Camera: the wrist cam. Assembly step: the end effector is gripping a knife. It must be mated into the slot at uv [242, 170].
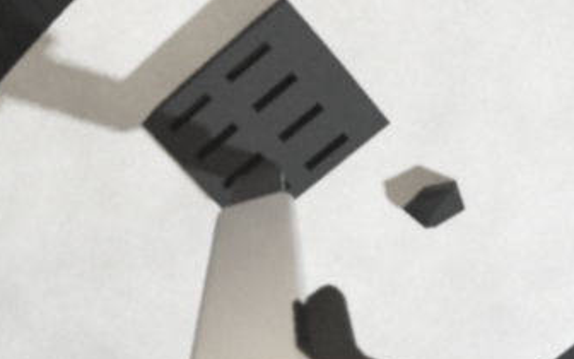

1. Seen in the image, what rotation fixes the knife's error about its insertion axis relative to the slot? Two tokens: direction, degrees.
anticlockwise 24
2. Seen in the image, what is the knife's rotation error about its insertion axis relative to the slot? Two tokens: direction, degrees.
clockwise 24
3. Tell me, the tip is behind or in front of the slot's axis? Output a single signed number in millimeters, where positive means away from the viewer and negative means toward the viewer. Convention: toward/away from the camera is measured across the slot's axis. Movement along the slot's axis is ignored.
0.1
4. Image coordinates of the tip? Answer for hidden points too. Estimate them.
(258,172)
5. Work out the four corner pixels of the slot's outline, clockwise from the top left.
(220,183), (259,150), (265,158), (226,190)
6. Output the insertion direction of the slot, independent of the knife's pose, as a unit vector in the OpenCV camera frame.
[0.01, -0.33, 0.94]
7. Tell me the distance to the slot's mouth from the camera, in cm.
21.2 cm
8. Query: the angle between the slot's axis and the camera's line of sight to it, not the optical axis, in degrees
18 degrees
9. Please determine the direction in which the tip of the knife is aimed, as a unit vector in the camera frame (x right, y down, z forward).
[0.01, -0.33, 0.94]
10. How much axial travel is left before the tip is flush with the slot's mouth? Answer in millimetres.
0.2 mm
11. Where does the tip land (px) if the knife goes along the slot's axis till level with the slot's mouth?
(258,172)
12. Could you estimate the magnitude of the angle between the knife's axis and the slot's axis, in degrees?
0 degrees
